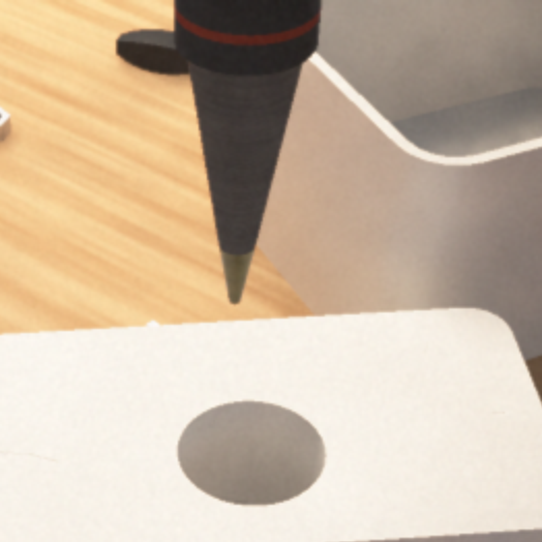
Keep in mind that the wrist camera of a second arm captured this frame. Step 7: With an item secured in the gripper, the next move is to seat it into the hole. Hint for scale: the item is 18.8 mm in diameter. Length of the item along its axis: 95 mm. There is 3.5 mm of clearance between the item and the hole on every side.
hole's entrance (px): (251, 451)
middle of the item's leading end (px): (234, 300)
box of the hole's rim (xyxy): [176, 400, 326, 506]
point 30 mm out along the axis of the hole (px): (261, 311)
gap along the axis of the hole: 29.0 mm
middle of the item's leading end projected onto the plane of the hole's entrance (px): (228, 435)
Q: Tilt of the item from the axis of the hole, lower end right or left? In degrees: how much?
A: 0°
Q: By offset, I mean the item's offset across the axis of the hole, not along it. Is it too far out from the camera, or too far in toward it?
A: Too far out from the camera, 3.7 mm.
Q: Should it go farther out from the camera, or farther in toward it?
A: Farther in toward the camera, 3.7 mm.
